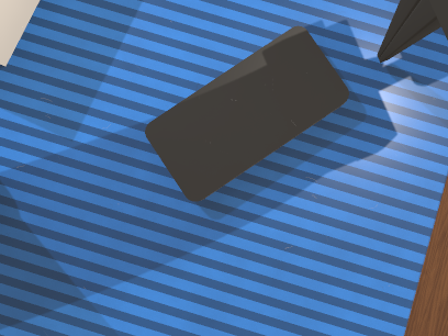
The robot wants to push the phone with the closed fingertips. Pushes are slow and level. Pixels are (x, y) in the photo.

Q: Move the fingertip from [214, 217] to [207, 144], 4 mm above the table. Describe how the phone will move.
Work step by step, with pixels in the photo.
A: In the photo, it goes mostly up.
The center of mass is at [247, 113].
The push's line passes left of the center of mass.
Pushing up, left of the center of mass, turns it clockwise.
Answer: It slides, and turns clockwise by about 20° (seen from above).
